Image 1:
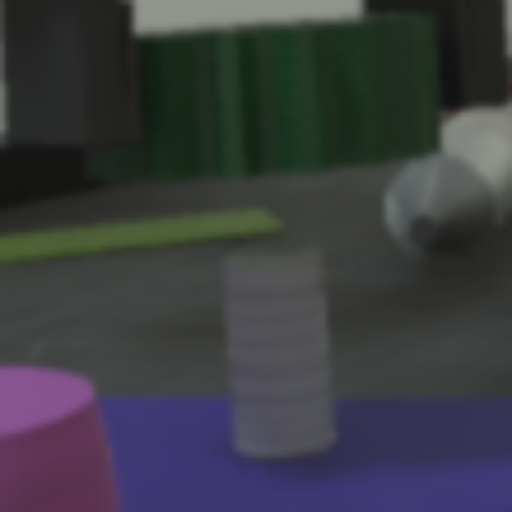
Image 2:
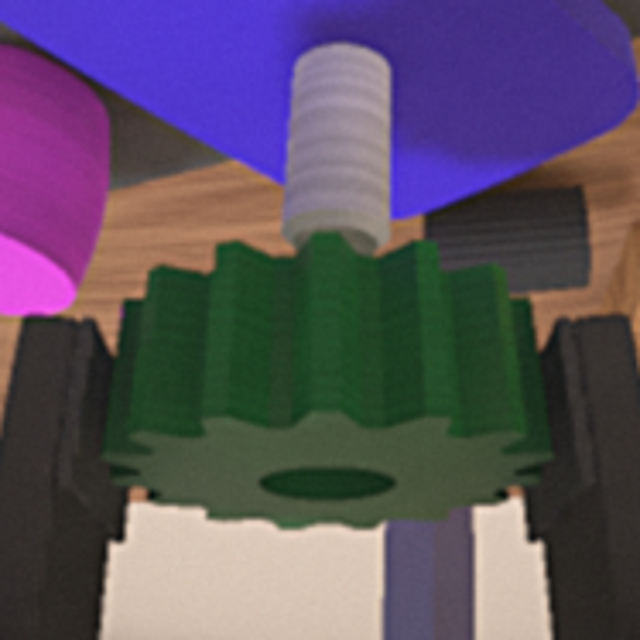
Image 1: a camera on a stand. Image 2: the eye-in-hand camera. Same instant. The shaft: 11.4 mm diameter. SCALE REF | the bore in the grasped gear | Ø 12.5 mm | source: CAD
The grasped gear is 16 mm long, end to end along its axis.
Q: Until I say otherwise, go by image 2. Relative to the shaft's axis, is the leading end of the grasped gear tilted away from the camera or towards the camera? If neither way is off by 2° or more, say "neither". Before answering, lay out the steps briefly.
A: If it were straight, the grasped gear would be seen about 69° from end-on
It's seen about 65° from end-on
Its rear end leans 69 - 65 = 4° towards the camera, so its leading end points away from the camera
=> away
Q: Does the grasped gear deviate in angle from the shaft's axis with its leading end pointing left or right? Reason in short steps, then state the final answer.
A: Leading end at (327, 335)
10 mm back along its center line: (327, 428)
If it were straight, that would be at (322, 430)
The difference has a component of 4.5 px right
At about 10.72 px/mm, that's 4.5 / 10.72 = 0.4 mm
Its rear end leans asin(0.4 / 10) = 2° that way, so its leading end points left
=> left
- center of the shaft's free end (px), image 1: (271, 249)
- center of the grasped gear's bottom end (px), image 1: (266, 164)
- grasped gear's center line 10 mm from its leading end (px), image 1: (260, 76)
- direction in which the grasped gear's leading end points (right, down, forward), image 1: [0.07, 0.99, -0.08]
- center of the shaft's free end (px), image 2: (335, 244)
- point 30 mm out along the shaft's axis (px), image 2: (322, 529)
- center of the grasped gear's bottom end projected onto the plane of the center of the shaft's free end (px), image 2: (331, 248)
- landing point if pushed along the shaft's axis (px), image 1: (272, 250)
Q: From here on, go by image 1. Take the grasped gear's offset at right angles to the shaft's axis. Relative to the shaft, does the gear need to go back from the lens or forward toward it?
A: Back from the lens, 1.0 mm.
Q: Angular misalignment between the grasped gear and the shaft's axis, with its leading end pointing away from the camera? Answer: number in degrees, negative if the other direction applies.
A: -5
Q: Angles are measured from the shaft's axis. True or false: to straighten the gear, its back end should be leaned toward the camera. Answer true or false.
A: true
